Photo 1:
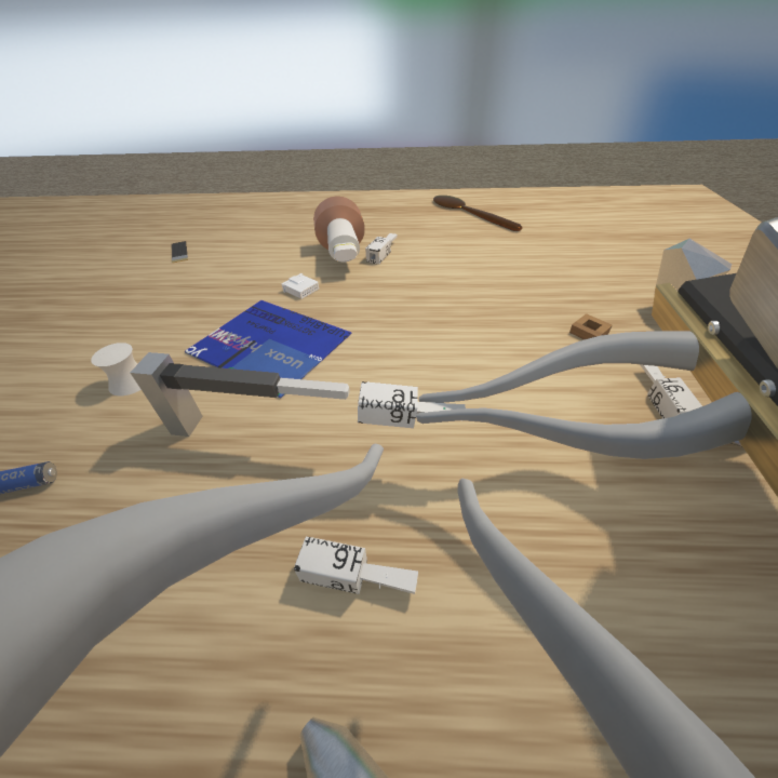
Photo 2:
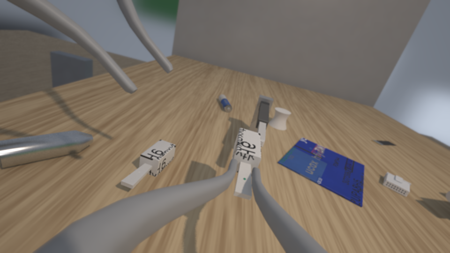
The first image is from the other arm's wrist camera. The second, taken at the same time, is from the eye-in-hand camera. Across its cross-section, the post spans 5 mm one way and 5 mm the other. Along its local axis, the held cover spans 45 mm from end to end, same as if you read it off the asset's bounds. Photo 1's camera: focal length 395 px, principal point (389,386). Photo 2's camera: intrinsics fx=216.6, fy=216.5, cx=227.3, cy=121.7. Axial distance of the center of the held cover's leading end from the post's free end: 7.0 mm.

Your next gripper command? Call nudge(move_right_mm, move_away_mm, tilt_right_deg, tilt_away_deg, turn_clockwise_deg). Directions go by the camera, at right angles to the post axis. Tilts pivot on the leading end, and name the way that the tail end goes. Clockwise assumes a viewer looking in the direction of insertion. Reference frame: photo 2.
nudge(8.1, 4.4, -4, -7, -2)
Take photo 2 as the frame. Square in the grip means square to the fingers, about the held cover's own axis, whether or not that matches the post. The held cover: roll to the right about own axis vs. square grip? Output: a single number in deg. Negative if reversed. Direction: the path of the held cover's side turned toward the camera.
-2
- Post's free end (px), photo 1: (348,391)
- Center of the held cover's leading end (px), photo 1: (359,402)
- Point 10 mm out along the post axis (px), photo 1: (370,393)
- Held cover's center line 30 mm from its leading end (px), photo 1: (430,409)
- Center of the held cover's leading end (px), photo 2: (247,139)
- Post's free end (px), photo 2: (260,143)
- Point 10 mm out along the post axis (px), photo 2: (259,150)
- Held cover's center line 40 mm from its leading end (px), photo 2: (243,187)
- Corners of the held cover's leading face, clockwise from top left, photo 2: (239,127), (261,133), (254,150), (234,144)
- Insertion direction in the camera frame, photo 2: [0.18, -0.34, 0.92]
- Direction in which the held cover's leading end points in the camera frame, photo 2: [0.12, -0.46, 0.88]
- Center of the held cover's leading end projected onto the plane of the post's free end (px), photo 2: (248,134)
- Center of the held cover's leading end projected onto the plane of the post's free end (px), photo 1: (343,400)
